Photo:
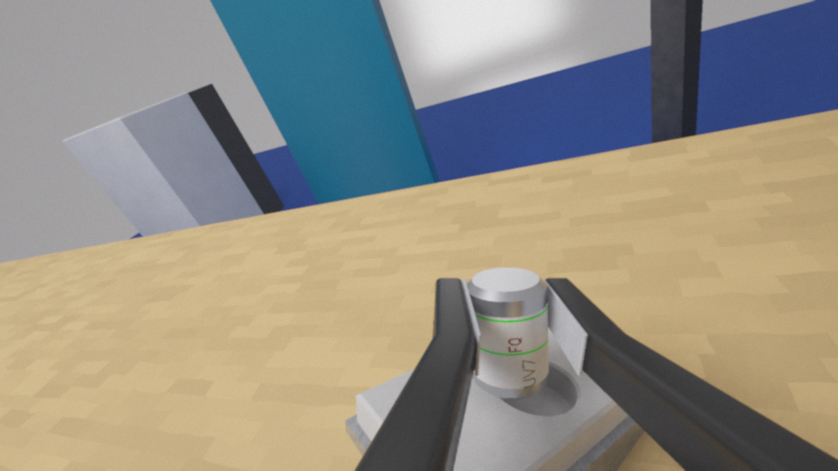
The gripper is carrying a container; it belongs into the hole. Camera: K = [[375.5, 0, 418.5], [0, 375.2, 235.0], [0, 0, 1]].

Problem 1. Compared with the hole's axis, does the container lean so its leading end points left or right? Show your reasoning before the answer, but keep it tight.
Leading end at (509, 378)
30 mm back along its center line: (505, 286)
If it were straight, that would be at (517, 289)
The difference has a component of 12.6 px left
At about 3.67 px/mm, that's 12.6 / 3.67 = 3.4 mm
Its rear end leans asin(3.4 / 30) = 7° that way, so its leading end points right
Answer: right
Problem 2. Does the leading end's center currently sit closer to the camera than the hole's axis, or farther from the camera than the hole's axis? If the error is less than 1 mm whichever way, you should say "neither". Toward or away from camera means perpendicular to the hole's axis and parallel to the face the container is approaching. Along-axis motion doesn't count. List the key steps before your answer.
Leading end at (509, 378), hole at (533, 383)
Gap along the axis ≈ 2.6 mm
Pushed straight in, it lands at (509, 386)
Its miss has a component of 8.1 px closer to the camera
Scale that way ≈ 2.13 px/mm
Offset = 8.1 / 2.13 = 3.8 mm
Answer: closer
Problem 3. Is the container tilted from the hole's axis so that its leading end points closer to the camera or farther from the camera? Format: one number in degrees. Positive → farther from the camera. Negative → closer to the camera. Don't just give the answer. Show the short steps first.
If it were straight, the container would be seen about 52° from end-on
It's seen about 55° from end-on
Its rear end leans 55 - 52 = 3° farther from the camera, so its leading end points closer to the camera
Answer: -3
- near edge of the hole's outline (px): (532, 412)
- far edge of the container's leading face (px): (512, 361)
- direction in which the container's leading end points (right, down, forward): [0.10, 0.97, 0.24]
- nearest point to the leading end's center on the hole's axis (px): (534, 375)
